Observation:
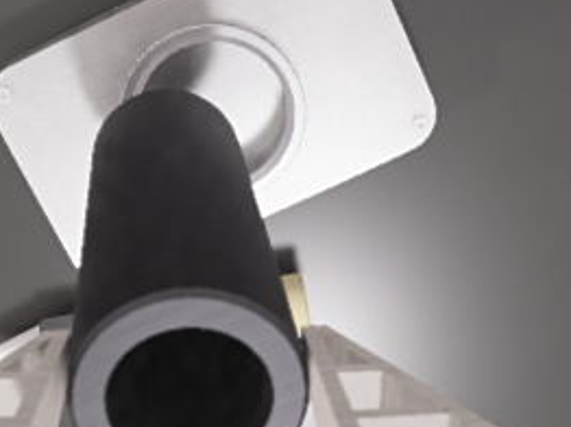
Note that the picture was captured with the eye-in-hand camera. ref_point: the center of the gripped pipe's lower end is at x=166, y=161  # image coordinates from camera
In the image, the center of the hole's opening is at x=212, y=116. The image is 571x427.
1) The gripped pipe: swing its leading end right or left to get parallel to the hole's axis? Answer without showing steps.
right
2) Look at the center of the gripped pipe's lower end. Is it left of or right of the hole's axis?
left
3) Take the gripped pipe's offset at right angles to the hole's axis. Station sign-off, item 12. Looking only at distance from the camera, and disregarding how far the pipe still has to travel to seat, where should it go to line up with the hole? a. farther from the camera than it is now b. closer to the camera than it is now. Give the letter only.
b
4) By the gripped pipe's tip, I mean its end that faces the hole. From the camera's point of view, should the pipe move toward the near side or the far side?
Toward the near side.
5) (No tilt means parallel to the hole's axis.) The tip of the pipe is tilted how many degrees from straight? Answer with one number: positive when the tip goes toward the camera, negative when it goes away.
+2°
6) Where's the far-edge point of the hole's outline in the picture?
x=212, y=187
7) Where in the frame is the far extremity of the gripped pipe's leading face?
x=167, y=229
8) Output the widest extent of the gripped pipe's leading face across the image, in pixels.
150 px
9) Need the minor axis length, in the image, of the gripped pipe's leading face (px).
140 px
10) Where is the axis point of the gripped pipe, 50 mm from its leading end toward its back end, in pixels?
x=175, y=252
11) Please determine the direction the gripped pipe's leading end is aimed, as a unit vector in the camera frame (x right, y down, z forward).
[-0.05, -0.32, 0.95]
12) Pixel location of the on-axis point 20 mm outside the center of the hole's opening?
x=214, y=140
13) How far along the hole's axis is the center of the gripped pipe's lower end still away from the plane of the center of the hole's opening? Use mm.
20.6 mm
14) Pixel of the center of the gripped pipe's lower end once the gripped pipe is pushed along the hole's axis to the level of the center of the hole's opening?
x=168, y=135
